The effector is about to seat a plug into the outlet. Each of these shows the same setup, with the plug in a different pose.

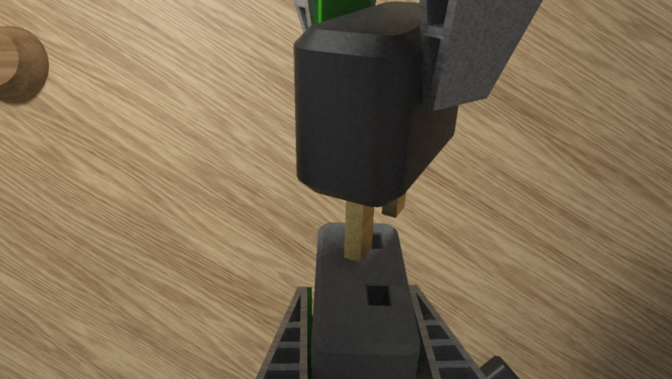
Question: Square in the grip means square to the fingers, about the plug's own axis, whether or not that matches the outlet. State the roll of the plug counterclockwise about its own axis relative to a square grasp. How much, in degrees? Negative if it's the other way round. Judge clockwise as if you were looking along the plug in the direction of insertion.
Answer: 29
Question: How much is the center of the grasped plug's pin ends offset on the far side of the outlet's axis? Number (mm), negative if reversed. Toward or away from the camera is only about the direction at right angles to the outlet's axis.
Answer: 3.3
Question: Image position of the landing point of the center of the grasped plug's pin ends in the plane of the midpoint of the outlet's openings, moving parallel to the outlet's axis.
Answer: (374, 257)
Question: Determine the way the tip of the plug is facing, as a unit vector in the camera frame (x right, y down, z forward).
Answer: [0.01, 0.87, 0.50]

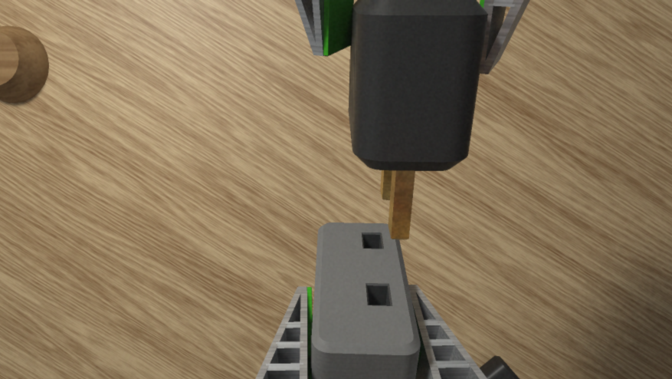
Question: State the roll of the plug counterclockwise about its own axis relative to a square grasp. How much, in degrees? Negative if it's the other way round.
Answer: 25
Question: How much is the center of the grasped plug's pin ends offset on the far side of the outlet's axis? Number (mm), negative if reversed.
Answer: 7.7
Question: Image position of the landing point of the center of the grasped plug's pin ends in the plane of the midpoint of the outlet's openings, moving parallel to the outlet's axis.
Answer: (389, 248)
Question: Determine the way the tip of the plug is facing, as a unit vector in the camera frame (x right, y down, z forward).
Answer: [0.00, 0.91, 0.42]

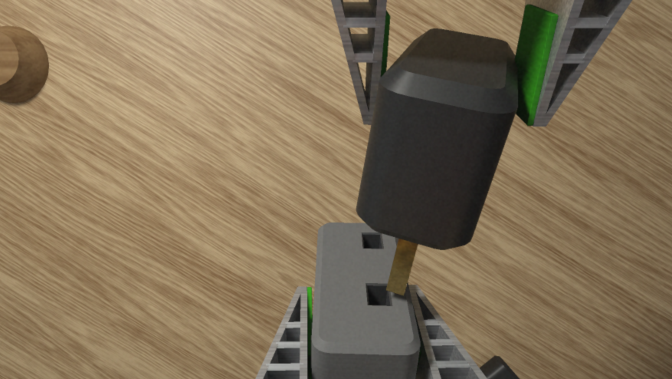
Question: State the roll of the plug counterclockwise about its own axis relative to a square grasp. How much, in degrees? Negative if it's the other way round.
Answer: -18
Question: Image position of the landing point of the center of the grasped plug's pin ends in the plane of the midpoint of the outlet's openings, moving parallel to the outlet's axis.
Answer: (405, 265)
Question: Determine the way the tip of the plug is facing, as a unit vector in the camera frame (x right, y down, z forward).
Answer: [-0.10, 0.84, 0.53]

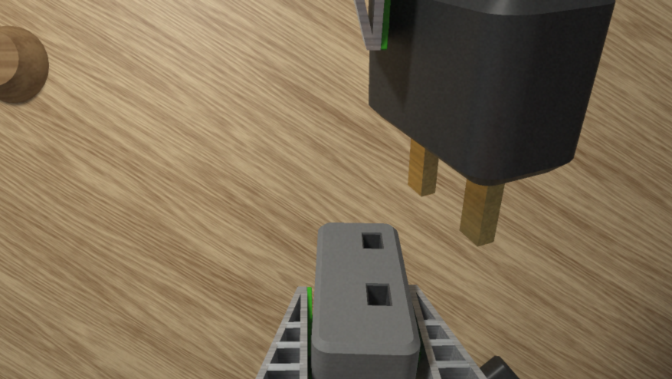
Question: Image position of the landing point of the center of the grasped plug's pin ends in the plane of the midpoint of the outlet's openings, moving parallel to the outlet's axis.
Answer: (437, 267)
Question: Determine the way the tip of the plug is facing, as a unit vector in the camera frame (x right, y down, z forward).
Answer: [0.05, 0.85, 0.53]

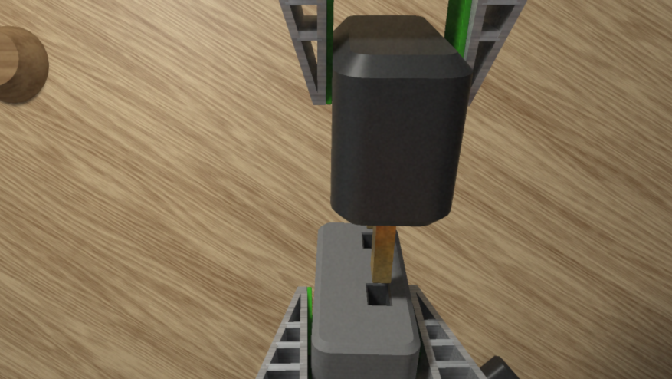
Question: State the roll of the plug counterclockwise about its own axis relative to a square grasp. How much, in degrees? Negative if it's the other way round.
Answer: 0
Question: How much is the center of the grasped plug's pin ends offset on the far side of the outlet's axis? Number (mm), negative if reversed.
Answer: 0.0
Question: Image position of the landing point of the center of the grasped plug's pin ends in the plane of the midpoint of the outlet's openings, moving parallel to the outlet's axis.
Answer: (375, 265)
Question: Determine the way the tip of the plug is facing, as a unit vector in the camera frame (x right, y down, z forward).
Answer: [0.01, 0.87, 0.50]

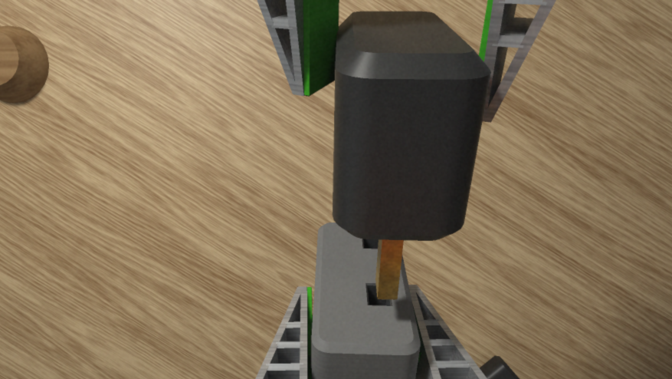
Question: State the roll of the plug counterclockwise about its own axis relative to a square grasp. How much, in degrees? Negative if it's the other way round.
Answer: 23
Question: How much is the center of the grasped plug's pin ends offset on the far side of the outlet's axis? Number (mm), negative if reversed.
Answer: -7.4
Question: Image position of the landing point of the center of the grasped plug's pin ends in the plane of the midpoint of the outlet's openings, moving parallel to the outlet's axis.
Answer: (380, 284)
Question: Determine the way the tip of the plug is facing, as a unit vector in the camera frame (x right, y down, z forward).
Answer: [0.01, 0.87, 0.50]

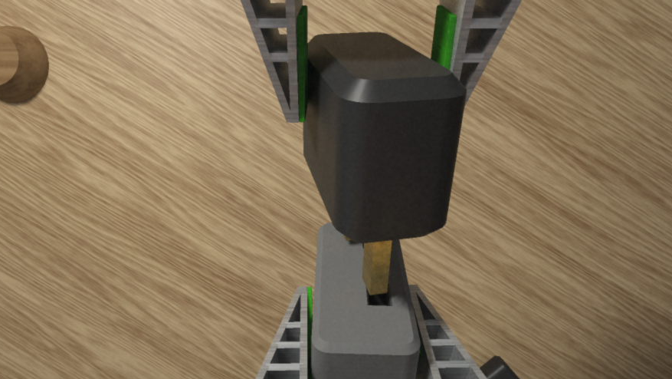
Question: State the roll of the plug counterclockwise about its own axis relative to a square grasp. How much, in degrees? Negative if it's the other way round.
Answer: 13
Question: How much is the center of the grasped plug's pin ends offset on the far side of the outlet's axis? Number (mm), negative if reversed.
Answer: 0.2
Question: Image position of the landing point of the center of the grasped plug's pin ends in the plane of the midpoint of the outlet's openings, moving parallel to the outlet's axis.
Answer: (360, 263)
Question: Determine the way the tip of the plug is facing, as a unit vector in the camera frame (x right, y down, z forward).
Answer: [0.01, 0.87, 0.50]

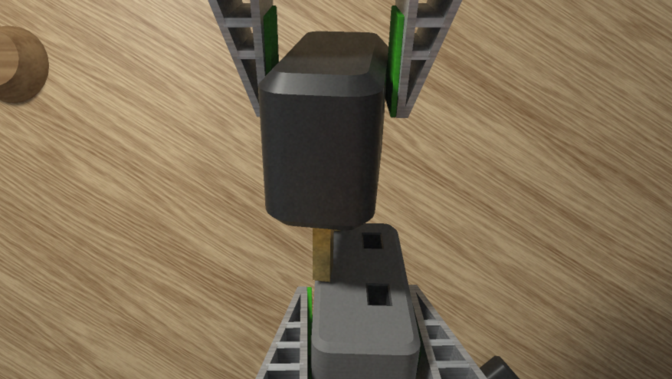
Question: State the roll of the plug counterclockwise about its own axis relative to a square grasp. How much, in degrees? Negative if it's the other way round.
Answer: -7
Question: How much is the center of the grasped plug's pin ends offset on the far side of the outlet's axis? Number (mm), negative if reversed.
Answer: 5.2
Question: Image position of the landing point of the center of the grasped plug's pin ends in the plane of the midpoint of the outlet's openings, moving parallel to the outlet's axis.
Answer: (329, 250)
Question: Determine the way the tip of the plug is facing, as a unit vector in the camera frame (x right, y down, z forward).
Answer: [0.01, 0.87, 0.50]
